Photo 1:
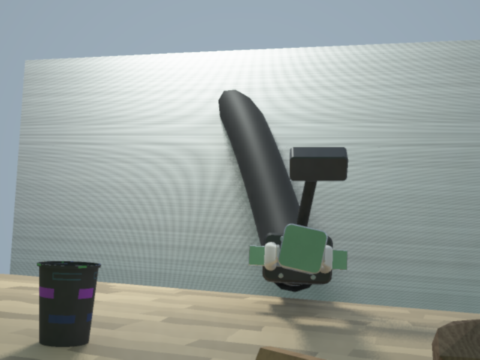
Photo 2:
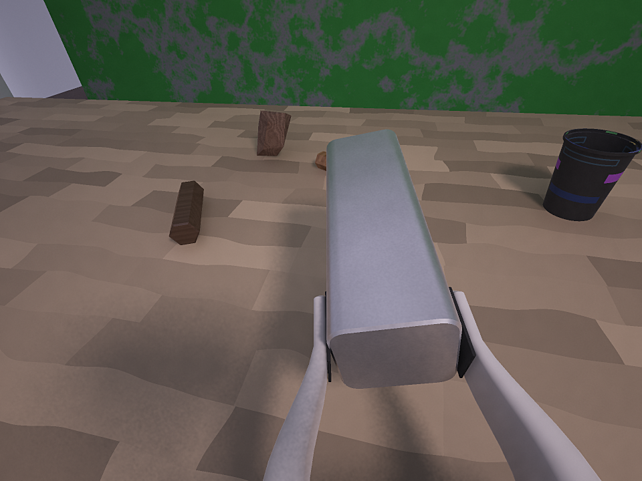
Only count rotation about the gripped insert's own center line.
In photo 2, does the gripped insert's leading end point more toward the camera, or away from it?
Away
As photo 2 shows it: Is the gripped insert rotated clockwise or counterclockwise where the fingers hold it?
Counterclockwise
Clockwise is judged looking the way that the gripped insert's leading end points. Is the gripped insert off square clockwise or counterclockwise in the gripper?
Counterclockwise
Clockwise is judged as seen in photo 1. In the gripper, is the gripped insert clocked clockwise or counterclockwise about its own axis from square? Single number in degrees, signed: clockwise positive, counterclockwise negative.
10
